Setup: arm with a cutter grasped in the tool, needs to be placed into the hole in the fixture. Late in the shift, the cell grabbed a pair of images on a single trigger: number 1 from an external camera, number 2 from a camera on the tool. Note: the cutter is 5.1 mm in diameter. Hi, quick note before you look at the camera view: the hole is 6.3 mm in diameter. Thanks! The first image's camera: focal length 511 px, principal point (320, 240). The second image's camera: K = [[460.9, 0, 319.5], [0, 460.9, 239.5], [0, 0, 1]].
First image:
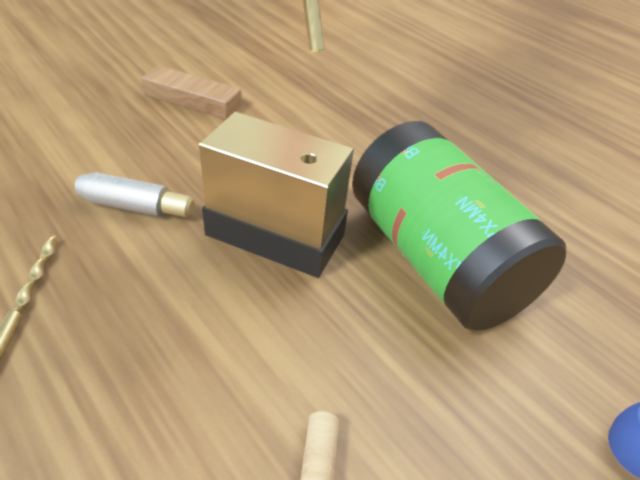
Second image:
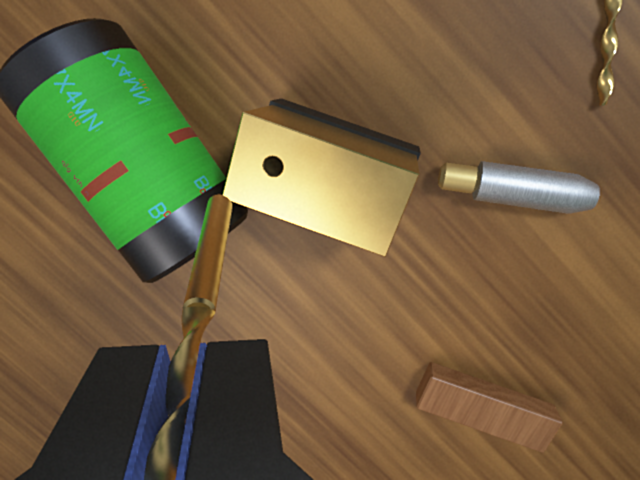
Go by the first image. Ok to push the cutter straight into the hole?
No. Tilt the cutter's rear end 12° right and 17° to the near side, pivoting on its leading end. Then guide it straight in.
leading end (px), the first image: (317, 50)
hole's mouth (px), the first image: (308, 158)
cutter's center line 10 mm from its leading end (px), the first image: (312, 17)
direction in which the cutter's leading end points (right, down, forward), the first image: [0.13, 0.88, 0.46]
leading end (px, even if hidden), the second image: (220, 203)
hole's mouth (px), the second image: (273, 166)
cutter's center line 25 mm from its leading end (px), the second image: (205, 280)
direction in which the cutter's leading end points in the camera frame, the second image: [-0.07, -0.59, 0.81]
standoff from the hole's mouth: 43.3 mm
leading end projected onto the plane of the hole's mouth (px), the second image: (273, 166)
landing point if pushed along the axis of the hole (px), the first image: (308, 158)
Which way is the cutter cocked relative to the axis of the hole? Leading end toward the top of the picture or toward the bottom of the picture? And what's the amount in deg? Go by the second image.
up, 16°
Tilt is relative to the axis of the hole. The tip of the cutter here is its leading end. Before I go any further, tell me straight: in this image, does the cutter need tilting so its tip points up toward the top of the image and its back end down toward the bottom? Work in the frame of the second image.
No
